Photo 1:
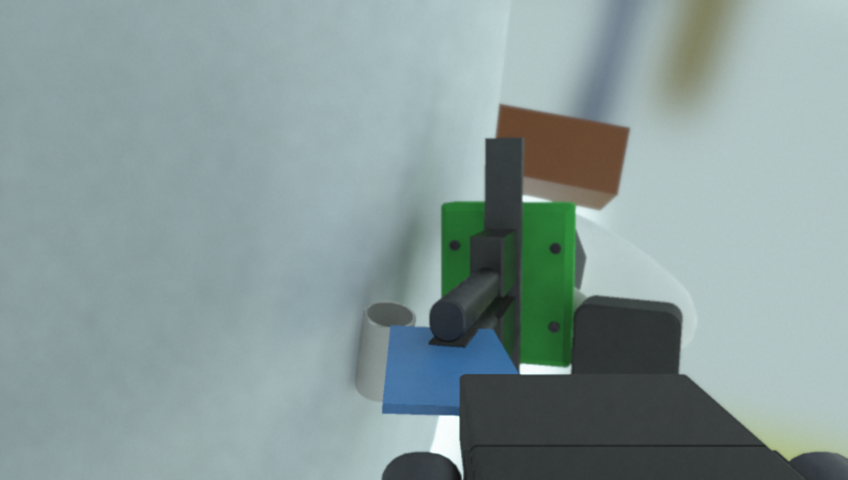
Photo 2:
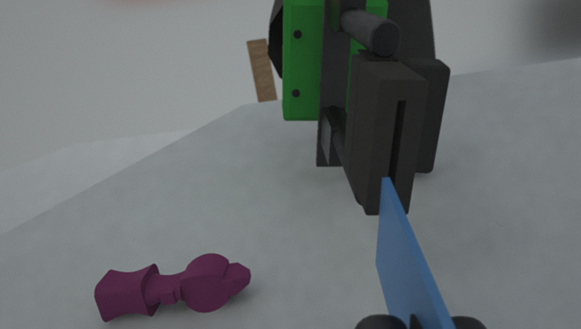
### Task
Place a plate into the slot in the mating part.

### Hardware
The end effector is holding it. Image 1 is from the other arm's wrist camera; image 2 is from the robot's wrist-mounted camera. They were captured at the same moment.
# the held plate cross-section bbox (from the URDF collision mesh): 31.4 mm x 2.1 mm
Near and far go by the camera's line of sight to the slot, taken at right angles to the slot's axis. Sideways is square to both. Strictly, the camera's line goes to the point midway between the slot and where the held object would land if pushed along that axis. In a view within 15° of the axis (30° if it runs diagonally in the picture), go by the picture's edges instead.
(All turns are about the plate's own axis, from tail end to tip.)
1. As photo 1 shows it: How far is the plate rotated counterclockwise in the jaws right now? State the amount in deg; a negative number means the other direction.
-3

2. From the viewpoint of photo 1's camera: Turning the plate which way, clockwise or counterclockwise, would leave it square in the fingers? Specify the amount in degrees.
3 degrees counterclockwise
